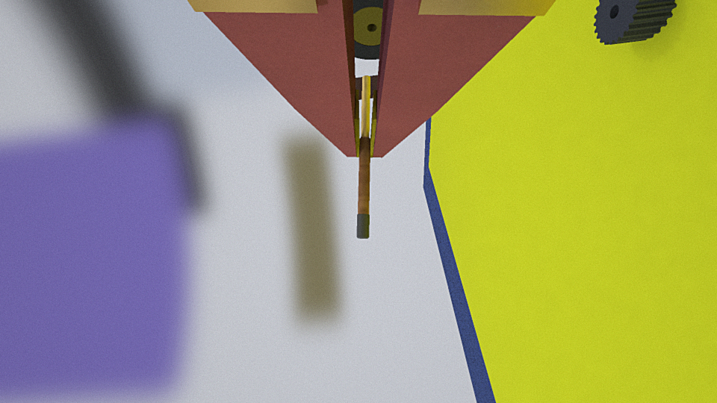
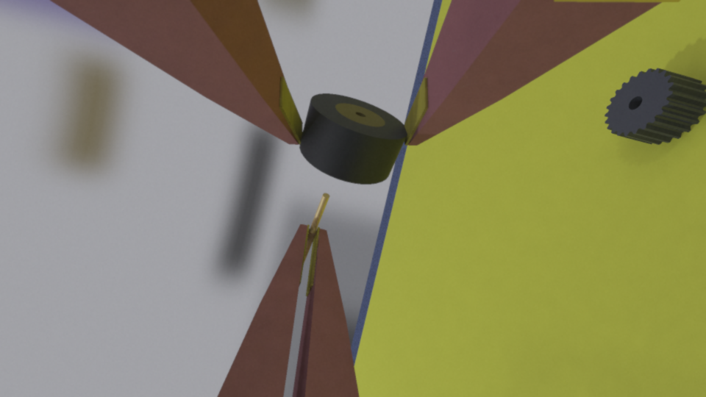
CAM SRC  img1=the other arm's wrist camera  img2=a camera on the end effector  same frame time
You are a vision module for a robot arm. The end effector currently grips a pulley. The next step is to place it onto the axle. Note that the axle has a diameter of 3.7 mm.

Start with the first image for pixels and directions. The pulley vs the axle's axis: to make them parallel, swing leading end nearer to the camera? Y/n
No

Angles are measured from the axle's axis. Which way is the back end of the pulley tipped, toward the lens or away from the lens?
Away from the lens
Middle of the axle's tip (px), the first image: (366, 77)
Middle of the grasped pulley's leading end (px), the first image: (371, 27)
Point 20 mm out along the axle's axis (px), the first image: (367, 36)
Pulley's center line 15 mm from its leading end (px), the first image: (371, 2)
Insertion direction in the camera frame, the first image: [-0.02, 0.99, -0.15]
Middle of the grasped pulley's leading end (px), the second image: (345, 158)
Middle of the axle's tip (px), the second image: (326, 195)
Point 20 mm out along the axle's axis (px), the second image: (338, 165)
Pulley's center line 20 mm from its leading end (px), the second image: (359, 118)
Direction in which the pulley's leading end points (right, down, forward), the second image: [-0.31, 0.79, 0.52]
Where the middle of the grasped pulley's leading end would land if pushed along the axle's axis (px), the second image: (330, 196)
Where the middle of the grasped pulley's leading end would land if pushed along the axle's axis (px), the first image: (370, 77)
